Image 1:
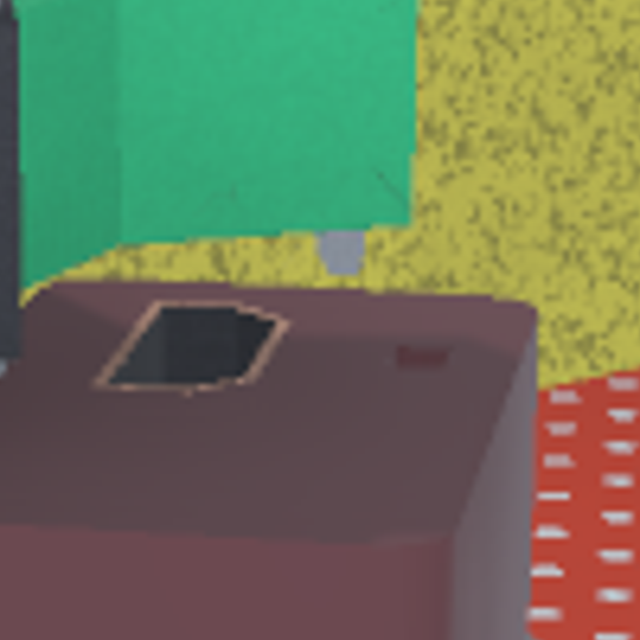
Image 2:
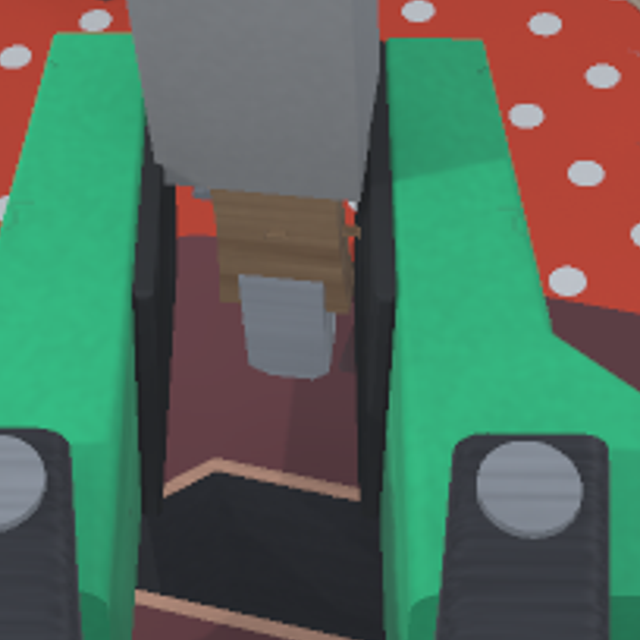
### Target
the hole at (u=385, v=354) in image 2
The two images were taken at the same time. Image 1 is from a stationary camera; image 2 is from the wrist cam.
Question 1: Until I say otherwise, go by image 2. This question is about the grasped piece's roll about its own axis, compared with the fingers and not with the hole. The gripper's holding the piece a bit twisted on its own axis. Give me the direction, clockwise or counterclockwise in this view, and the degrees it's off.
Clockwise, 8°

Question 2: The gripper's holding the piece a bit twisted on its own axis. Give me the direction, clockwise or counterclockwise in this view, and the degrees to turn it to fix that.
Counterclockwise, 8°

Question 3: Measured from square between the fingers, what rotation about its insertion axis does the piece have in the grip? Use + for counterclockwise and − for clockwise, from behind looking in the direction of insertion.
-8°

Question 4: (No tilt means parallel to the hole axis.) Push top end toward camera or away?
away

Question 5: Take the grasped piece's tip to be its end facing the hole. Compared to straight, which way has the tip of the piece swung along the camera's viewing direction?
Away from the camera

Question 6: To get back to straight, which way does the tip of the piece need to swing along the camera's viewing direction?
Toward the camera

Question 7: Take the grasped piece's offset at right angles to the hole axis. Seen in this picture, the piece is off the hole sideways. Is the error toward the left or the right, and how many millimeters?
Toward the left, 6 mm

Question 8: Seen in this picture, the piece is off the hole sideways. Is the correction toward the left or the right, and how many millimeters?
Toward the right, 6 mm

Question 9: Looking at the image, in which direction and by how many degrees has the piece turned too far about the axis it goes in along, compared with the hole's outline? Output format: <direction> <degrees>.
counterclockwise 8

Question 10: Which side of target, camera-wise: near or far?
Near.

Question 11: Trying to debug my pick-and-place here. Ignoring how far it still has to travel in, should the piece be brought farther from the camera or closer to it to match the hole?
Farther
